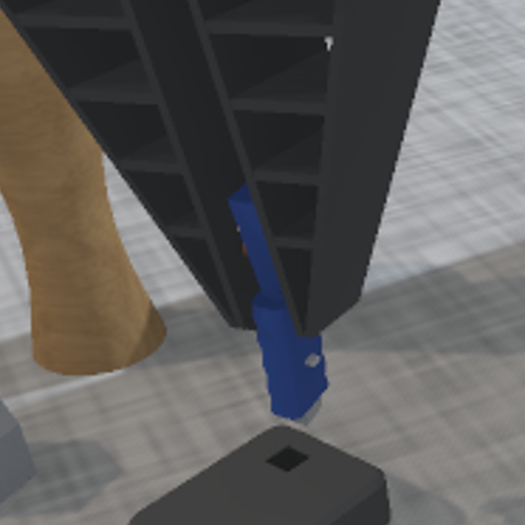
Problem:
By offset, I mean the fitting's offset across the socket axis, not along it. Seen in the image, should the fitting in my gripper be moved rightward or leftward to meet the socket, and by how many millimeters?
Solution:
Leftward, 4.7 mm
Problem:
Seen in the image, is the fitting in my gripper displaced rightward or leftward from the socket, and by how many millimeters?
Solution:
Rightward, 4.7 mm
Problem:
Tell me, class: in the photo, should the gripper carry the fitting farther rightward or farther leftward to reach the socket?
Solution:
It should carry it farther leftward.
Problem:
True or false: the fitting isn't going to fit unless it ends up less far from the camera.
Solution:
False
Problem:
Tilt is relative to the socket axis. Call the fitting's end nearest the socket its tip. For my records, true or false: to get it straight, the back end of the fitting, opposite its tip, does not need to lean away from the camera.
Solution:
False
